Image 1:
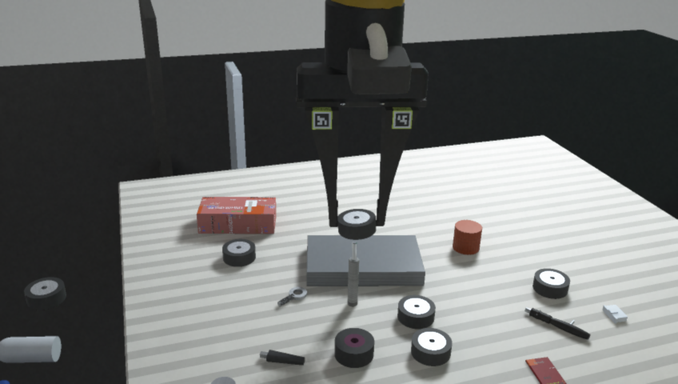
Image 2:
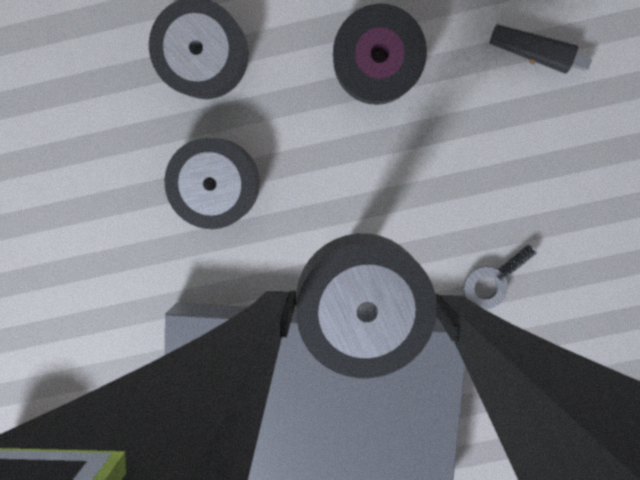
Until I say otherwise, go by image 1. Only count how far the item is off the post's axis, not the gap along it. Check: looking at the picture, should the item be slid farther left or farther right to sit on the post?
Farther left
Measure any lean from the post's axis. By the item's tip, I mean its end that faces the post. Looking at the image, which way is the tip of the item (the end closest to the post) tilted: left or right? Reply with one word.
right
